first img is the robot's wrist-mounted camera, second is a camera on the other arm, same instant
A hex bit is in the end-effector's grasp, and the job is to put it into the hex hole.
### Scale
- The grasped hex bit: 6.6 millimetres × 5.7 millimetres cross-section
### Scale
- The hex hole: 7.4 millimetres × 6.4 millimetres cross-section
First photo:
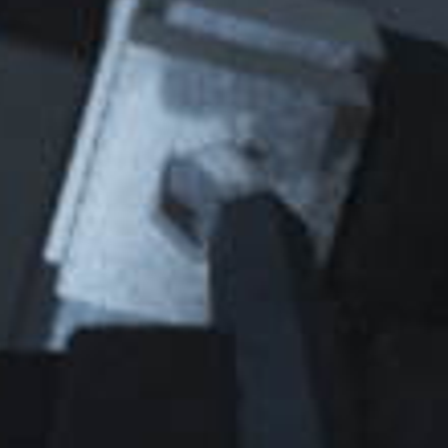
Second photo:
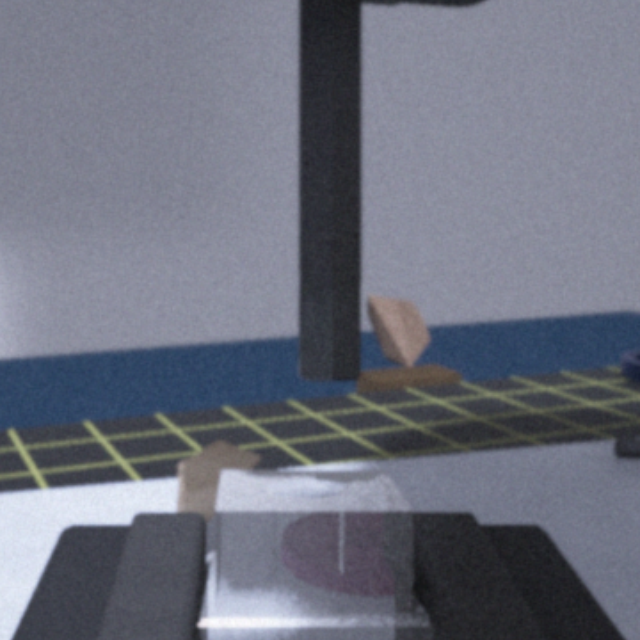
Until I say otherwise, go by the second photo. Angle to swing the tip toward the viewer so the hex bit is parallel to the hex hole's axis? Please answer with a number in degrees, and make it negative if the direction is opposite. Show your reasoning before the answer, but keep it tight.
Tip at [329, 379]
30 mm back along its center line: [329, 63]
If it were straight, that would be at [330, 60]
The difference has a component of 2.6 px away from the viewer
At about 2.51 px/mm, that's 2.6 / 2.51 = 1.0 mm
Its tail end leans asin(1.0 / 30) = 2° that way, so its tip points toward the viewer
Final answer: -2
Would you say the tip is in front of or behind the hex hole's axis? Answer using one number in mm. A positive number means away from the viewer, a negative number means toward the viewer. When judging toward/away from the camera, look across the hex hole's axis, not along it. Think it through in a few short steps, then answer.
The second photo: tip at [329, 379], hex hole at [307, 488]
The first photo: tip at [257, 235], hex hole at [213, 202]
Let g be the gap along the axis, d the offset away from the second photo's camera, and s the offset to the right in the second photo
s ≈ 2.0 mm
In the second photo it looks 10.3 mm out along the axis: 0.98 g + 0.21 d = 10.3
In the first photo it looks 2.2 mm out along the axis: 0.31 g - 0.87 d + 0.37 s = 2.2
Solving: g = 10.1 mm, d = 1.9 mm
Final answer: +1.9
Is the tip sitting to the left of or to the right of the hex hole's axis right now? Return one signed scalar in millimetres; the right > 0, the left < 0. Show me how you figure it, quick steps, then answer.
Tip at [329, 379], hex hole at [307, 488]
Gap along the axis ≈ 10.1 mm
Pushed straight in, it lands at [328, 484]
Its miss has a component of 20.9 px to the right
Scale that way ≈ 10.55 px/mm
Offset = 20.9 / 10.55 = 2.0 mm
Final answer: +2.0
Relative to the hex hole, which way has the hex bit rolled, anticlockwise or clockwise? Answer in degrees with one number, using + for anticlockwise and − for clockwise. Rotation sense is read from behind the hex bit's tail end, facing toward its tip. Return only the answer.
0
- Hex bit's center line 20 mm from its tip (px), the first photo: [275, 349]
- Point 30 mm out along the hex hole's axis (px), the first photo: [223, 382]
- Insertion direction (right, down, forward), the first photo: [-0.01, -0.17, 0.99]
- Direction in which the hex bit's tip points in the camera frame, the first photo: [-0.02, -0.14, 0.99]
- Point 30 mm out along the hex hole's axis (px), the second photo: [309, 167]
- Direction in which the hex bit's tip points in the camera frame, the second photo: [0.00, 1.00, 0.02]
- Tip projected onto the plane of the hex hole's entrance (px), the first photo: [251, 184]
